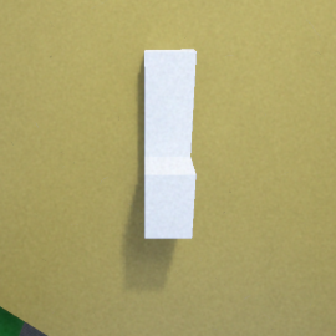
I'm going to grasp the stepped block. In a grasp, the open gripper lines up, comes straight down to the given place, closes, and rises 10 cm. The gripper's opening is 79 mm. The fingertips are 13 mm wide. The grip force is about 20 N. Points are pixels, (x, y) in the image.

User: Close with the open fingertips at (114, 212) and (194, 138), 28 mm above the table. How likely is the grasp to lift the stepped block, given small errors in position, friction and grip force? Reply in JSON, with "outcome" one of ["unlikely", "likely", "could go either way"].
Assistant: {"outcome": "unlikely"}
